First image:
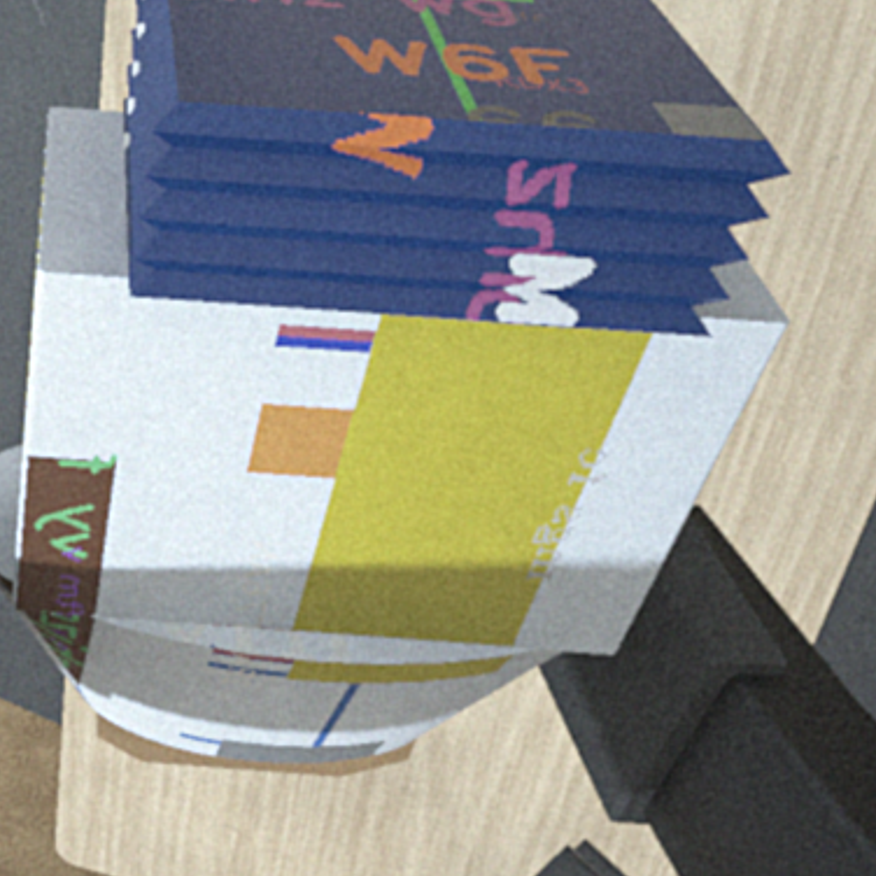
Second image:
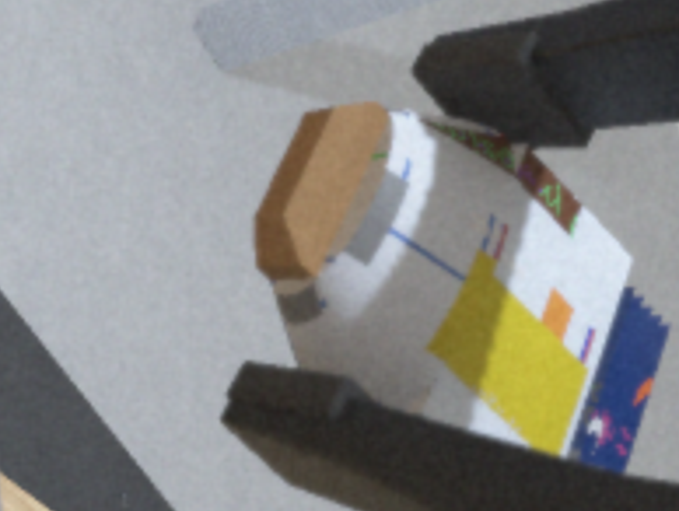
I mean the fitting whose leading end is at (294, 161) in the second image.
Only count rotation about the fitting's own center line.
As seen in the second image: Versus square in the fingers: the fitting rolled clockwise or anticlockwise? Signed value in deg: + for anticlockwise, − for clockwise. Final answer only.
5

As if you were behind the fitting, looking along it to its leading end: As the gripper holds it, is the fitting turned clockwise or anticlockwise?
Clockwise

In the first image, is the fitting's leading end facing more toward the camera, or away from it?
Away

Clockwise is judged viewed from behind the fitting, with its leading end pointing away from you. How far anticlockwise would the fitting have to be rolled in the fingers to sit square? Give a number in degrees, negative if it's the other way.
5
